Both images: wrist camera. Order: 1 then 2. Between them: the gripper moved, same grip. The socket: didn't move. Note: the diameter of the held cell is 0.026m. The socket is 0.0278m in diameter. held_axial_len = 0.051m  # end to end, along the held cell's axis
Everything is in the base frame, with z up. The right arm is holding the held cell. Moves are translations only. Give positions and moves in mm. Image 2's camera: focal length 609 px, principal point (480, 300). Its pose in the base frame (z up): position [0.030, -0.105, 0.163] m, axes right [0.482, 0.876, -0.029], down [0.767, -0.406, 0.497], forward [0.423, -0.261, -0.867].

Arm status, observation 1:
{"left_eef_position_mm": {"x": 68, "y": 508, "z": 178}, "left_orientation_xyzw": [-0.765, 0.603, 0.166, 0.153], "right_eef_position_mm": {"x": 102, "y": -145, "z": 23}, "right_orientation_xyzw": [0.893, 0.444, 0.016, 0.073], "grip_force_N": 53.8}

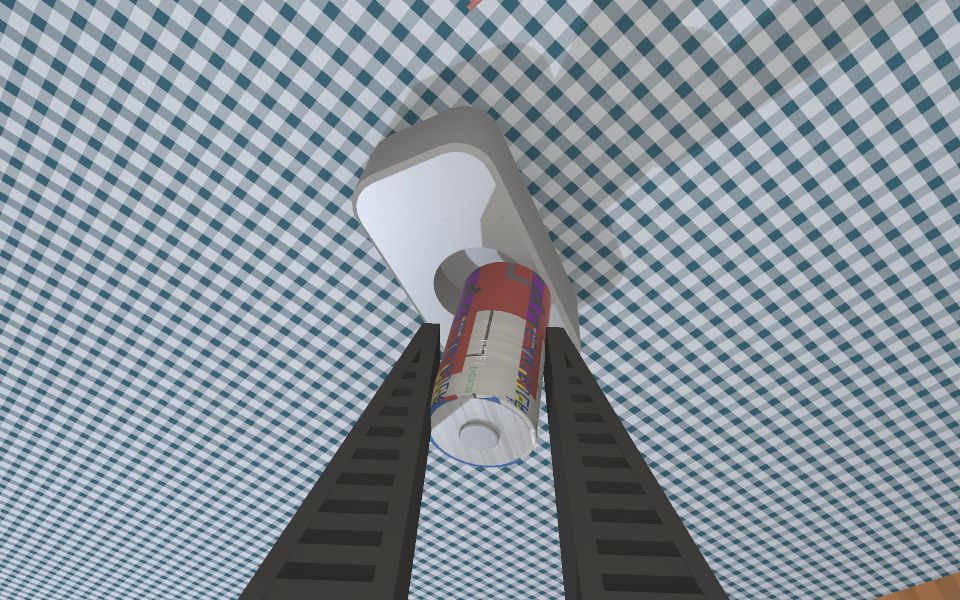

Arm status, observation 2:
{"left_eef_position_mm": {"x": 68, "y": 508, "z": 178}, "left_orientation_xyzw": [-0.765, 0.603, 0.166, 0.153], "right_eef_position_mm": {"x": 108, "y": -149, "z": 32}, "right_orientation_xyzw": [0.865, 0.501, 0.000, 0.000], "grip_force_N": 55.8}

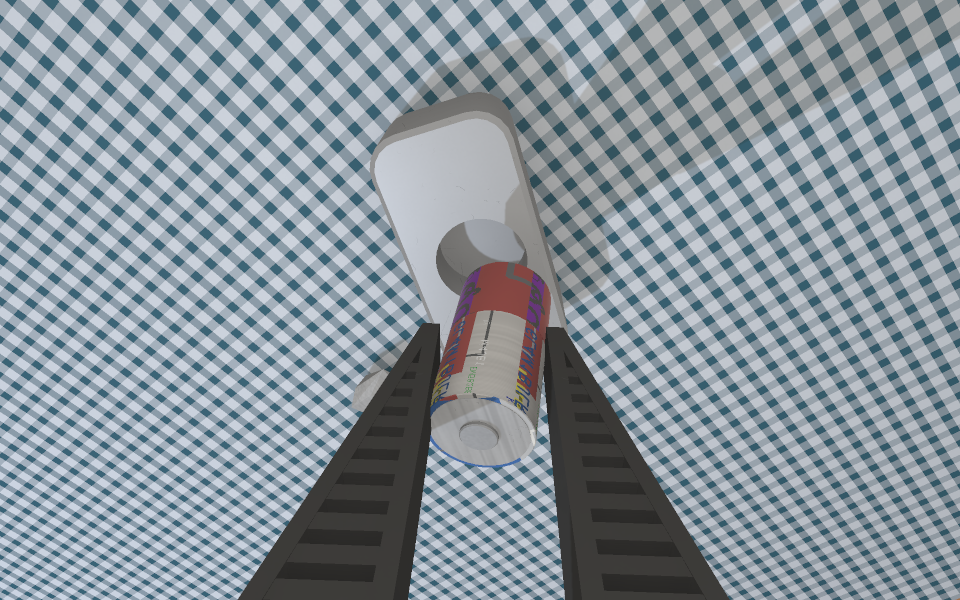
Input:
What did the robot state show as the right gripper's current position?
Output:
{"x": 108, "y": -149, "z": 32}
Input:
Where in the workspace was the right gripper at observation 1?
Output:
{"x": 102, "y": -145, "z": 23}
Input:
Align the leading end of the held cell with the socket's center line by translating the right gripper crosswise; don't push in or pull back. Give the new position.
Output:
{"x": 99, "y": -153, "z": 32}
